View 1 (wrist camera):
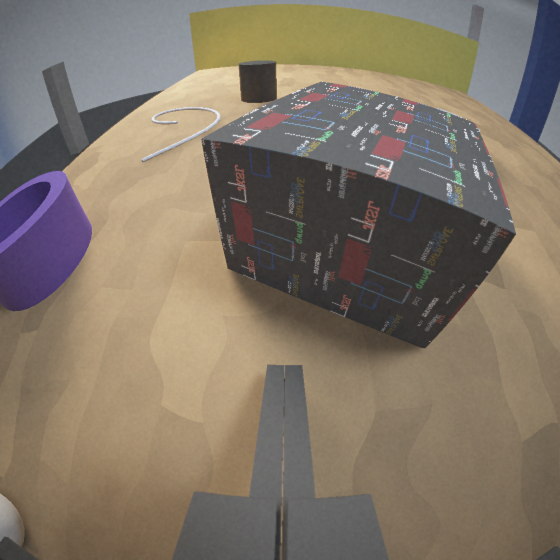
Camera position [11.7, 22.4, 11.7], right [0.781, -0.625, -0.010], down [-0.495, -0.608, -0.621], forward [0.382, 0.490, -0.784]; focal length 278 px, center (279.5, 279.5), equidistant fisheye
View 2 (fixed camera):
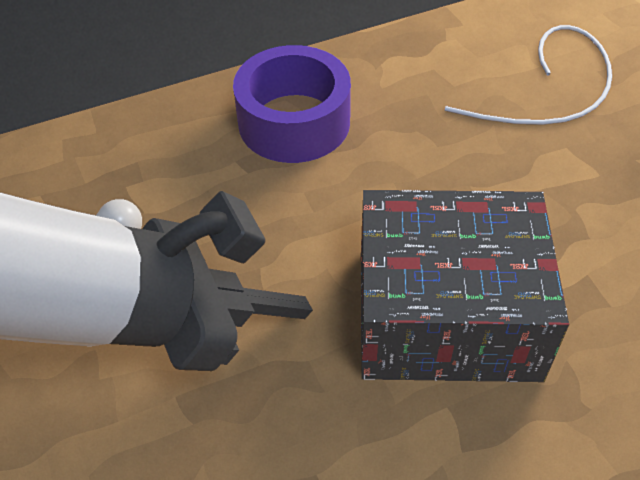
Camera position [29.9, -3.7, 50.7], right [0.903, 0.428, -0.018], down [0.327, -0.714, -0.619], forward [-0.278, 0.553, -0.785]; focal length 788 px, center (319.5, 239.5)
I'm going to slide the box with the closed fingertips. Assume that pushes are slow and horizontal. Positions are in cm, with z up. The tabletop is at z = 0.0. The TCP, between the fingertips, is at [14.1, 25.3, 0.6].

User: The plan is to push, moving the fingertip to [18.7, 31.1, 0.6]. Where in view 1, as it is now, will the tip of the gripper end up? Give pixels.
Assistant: [282, 246]

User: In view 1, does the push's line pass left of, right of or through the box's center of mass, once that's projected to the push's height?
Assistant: Left of it

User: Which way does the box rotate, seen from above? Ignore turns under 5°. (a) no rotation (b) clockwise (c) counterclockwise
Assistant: b
